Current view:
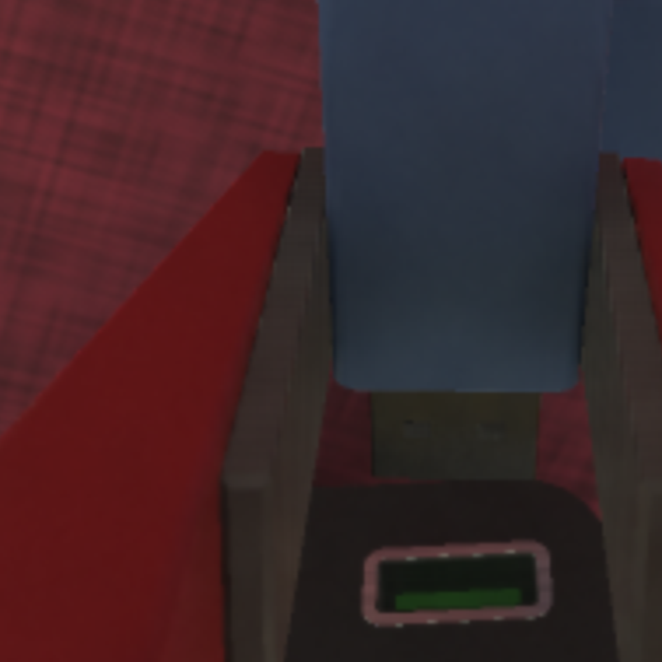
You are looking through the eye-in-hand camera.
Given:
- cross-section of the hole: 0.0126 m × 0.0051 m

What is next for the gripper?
Swing the gripped component's back end 3 degrees left and 4 degrees farther from the camera, pivoting on its leading end. Shift the gripped component 0.7 mm closer to the camera. Then guide it straight in.

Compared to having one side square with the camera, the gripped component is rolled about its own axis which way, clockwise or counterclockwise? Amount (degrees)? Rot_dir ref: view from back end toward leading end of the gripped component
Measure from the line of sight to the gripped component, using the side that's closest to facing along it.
0 degrees

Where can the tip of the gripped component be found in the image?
x=454, y=456

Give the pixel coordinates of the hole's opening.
x=457, y=582

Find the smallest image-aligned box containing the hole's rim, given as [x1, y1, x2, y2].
[375, 551, 539, 614]

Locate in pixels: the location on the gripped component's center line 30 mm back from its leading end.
x=461, y=148

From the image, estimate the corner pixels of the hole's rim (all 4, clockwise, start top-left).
x=377, y=559, x=536, y=551, x=539, y=605, x=375, y=614

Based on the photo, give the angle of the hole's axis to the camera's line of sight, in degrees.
39 degrees

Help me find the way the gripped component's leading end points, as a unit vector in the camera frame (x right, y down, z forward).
[-0.03, 0.82, 0.57]

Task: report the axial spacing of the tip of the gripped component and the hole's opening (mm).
13.1 mm

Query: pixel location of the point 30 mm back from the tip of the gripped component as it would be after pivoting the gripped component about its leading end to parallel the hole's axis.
x=431, y=127

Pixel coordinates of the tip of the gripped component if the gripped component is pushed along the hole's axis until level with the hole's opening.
x=462, y=574
